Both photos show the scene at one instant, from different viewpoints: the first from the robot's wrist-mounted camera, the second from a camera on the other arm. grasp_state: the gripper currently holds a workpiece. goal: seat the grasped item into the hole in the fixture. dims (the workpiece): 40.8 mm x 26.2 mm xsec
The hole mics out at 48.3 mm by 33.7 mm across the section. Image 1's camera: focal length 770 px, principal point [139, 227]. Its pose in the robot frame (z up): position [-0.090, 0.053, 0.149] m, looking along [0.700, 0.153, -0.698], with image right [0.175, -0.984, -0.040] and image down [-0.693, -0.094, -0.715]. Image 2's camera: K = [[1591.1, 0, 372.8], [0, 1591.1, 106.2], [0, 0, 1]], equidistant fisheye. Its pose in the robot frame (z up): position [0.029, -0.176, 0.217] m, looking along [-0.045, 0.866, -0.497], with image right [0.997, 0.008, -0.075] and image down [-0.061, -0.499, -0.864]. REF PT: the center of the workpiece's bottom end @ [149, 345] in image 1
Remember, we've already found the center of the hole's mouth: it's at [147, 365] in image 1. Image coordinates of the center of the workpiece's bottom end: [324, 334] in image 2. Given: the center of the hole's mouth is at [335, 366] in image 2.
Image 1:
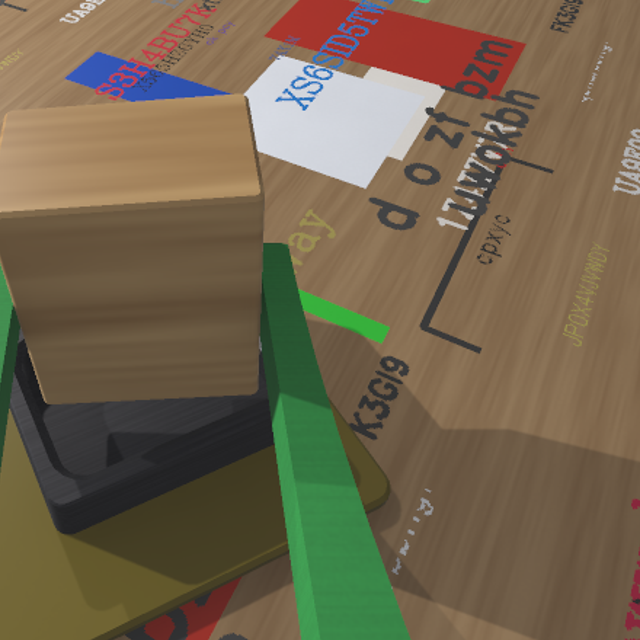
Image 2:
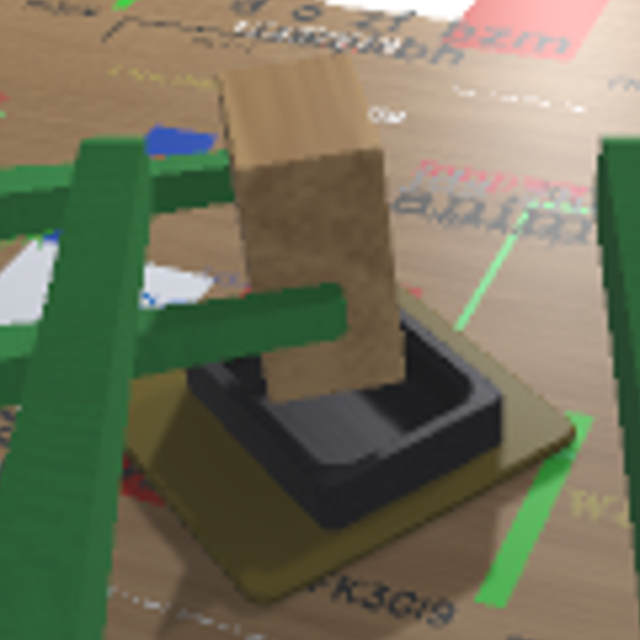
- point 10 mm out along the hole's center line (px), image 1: [146, 336]
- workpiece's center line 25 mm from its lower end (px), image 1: [138, 261]
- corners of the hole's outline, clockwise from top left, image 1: [14, 348], [211, 274], [289, 384], [68, 478]
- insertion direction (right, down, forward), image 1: [0.04, 0.72, 0.70]
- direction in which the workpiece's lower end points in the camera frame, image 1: [0.09, 0.71, 0.70]
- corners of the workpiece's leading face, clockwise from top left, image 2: [252, 290], [369, 271], [403, 381], [273, 403]
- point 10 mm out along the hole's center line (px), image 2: [330, 327]
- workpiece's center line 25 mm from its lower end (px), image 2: [309, 227]
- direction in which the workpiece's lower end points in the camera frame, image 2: [0.09, 0.89, 0.46]
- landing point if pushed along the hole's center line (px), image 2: [328, 369]
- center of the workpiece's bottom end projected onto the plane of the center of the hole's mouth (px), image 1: [151, 371]
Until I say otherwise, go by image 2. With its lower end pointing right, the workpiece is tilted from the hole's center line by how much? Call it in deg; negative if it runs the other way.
1
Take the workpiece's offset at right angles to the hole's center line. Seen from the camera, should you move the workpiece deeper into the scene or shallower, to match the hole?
Deeper
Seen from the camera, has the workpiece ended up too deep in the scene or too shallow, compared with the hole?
Too shallow
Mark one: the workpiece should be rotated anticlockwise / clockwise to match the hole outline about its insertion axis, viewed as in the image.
anticlockwise
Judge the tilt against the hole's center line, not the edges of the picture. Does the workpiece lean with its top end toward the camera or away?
away
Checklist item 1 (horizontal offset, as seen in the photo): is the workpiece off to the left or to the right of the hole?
Left
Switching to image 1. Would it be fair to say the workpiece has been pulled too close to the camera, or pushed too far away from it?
pulled
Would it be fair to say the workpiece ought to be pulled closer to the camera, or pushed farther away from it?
pushed
